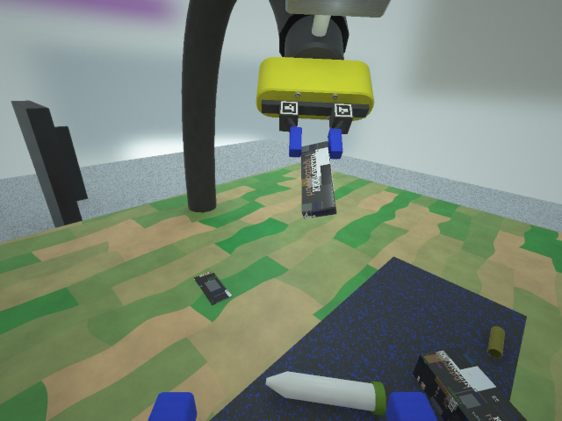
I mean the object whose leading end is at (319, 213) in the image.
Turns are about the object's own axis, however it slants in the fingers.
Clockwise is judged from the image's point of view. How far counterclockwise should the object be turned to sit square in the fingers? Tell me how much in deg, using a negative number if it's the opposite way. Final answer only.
-18
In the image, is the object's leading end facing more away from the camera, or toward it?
toward
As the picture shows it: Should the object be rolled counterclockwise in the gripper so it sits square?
no
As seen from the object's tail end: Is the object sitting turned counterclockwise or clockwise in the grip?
clockwise
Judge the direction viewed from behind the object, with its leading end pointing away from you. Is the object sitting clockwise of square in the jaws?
yes
